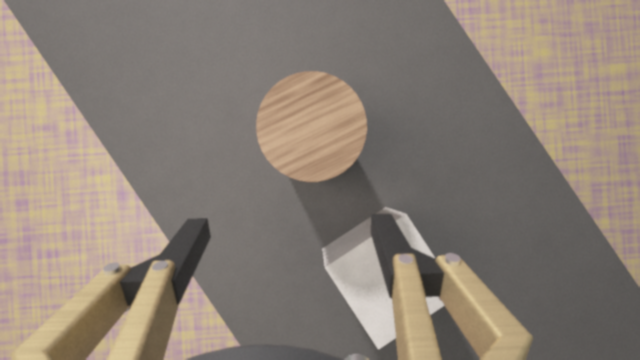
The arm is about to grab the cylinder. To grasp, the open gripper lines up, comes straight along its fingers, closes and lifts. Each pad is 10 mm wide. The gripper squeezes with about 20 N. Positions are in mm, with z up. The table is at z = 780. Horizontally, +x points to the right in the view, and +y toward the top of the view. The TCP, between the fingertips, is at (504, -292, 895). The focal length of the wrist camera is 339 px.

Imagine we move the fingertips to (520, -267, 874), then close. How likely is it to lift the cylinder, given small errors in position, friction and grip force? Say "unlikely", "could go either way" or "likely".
could go either way

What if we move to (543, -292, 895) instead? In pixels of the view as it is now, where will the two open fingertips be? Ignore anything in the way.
(303, 228) and (463, 223)

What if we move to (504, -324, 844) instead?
(237, 272) and (355, 269)
